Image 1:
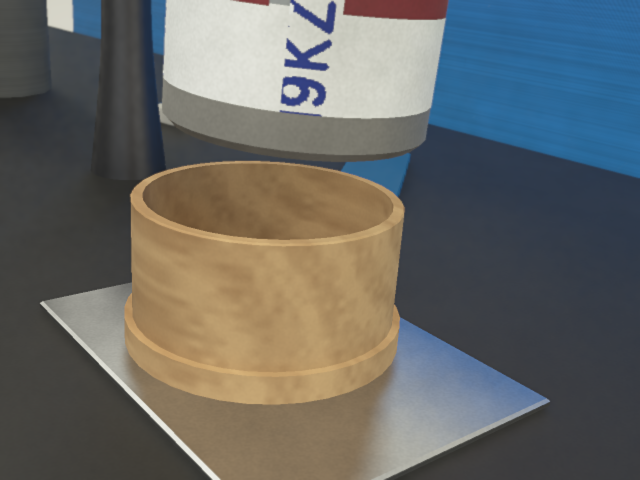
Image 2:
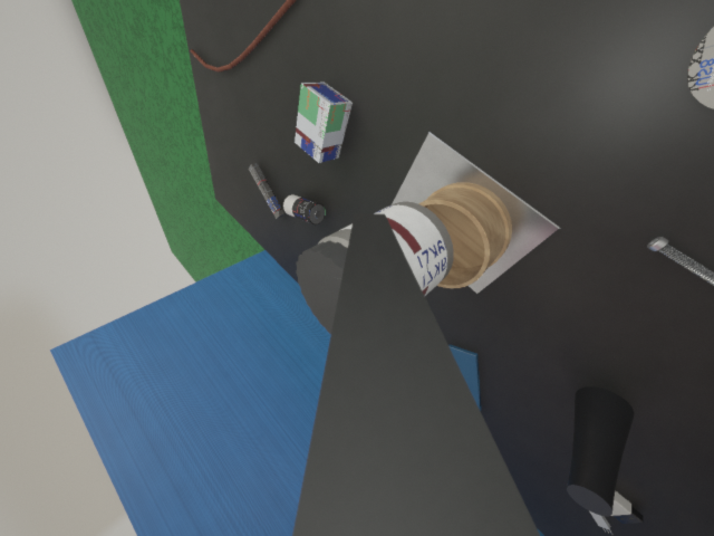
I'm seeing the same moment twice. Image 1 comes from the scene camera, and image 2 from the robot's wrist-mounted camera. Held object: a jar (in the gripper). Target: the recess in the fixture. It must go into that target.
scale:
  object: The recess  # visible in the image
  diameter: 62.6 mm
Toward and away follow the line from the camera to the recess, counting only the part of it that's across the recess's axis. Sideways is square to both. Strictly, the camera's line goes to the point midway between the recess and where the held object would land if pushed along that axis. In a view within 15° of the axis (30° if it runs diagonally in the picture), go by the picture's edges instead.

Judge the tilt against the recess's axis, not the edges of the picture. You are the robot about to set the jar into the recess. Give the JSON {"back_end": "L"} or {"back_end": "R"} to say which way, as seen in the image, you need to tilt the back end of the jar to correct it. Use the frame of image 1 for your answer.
{"back_end": "L"}
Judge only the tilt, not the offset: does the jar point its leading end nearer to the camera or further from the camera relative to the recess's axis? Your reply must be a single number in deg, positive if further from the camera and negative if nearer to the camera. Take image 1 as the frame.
0
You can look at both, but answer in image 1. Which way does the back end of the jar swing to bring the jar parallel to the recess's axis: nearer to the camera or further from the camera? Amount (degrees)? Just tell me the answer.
0°
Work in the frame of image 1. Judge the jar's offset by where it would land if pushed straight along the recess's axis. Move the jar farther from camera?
Yes
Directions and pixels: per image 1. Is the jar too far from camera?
No
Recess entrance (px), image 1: [269, 196]
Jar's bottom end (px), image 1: [294, 127]
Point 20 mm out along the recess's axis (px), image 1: [273, 117]
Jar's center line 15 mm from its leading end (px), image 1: [301, 61]
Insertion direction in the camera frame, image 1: [-0.07, 0.94, 0.35]
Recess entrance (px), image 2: [439, 247]
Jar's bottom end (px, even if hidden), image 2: [413, 244]
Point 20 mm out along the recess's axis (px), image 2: [424, 258]
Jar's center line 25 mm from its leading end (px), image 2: [389, 260]
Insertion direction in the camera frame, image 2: [0.67, -0.44, 0.60]
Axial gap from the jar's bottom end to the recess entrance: 20 mm
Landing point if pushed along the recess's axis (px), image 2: [428, 233]
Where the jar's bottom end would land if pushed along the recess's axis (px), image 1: [289, 211]
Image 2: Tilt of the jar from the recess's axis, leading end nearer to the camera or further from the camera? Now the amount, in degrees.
Nearer, 2°
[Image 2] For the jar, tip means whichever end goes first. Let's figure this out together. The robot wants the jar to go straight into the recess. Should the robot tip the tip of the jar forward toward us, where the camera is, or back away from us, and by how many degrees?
Back away from us, 2 degrees.
